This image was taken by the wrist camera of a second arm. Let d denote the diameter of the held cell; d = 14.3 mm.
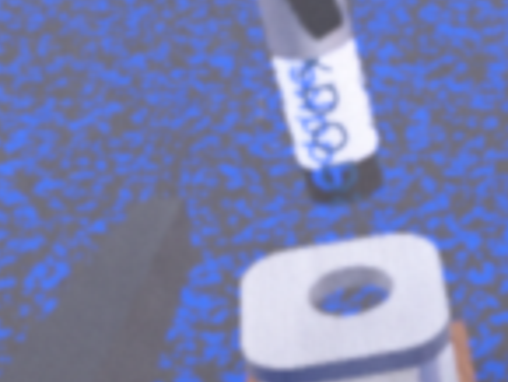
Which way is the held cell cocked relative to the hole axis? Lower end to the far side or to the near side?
near side
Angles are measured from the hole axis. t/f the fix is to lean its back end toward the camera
true
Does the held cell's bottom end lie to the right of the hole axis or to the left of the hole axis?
right
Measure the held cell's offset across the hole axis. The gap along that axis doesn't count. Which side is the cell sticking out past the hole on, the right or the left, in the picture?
right
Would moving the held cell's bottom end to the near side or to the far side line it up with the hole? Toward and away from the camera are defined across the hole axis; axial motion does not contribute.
near side
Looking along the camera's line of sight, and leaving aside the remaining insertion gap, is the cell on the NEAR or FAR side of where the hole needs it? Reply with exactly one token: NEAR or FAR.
FAR
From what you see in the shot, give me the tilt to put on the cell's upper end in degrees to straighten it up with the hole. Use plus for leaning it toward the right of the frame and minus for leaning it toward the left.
3°
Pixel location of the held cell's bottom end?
[347, 189]
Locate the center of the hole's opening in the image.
[350, 290]
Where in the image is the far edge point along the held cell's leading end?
[344, 174]
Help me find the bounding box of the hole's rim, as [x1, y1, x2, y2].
[307, 265, 394, 316]
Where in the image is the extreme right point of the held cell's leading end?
[385, 180]
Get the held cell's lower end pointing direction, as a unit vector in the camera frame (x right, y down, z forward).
[0.16, 0.90, 0.40]
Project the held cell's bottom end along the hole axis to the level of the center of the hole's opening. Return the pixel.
[362, 277]
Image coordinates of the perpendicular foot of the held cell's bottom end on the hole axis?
[334, 201]
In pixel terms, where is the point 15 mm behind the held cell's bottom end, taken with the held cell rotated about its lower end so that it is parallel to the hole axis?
[334, 118]
